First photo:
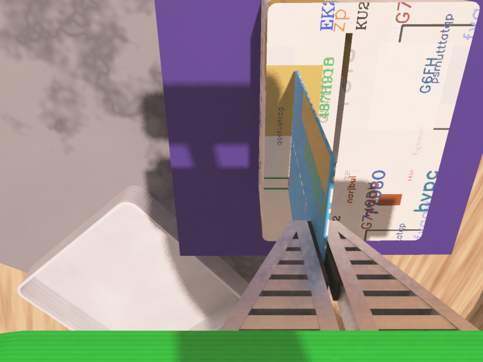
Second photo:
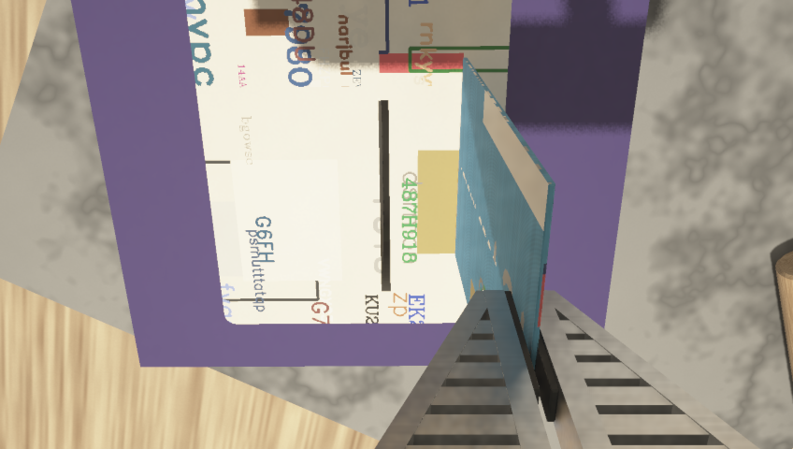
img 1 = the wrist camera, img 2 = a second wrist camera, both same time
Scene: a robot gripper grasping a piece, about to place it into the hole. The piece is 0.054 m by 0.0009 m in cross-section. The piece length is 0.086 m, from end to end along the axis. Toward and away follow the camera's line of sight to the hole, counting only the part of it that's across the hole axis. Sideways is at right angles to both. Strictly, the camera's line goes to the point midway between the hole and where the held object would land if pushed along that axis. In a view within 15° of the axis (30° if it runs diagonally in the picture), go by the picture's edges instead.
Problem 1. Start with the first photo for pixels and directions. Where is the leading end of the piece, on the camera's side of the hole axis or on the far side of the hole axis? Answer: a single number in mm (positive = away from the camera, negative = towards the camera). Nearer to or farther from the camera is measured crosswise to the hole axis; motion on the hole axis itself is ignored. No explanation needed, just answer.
1.6
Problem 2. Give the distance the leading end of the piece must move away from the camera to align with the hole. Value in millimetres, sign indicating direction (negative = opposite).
-1.6
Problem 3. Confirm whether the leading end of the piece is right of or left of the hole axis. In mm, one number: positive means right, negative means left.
-23.4
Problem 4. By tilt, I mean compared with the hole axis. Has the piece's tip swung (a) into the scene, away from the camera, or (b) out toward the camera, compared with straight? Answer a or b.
a
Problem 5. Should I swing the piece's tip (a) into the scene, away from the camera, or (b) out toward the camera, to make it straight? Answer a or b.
b
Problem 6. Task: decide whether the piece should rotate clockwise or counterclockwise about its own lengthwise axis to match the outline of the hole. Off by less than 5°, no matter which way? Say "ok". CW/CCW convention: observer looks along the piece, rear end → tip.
ok
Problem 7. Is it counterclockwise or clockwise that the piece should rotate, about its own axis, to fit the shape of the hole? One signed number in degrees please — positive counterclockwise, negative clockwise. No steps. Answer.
0
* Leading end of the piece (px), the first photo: (292, 134)
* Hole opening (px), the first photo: (341, 103)
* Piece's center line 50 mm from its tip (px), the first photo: (305, 192)
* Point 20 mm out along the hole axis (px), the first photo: (352, 120)
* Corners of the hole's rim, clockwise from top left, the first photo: (345, 32), (352, 32), (337, 163), (331, 163)
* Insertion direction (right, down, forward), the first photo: [0.00, -0.48, 0.88]
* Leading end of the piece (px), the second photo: (460, 162)
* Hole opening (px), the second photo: (384, 201)
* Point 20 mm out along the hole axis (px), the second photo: (383, 231)
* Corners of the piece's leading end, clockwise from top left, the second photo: (462, 63), (466, 62), (458, 250), (455, 250)
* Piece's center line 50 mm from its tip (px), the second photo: (492, 248)
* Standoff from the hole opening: 4.0 mm
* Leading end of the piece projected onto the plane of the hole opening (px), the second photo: (459, 157)
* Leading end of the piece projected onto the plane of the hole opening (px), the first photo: (291, 131)
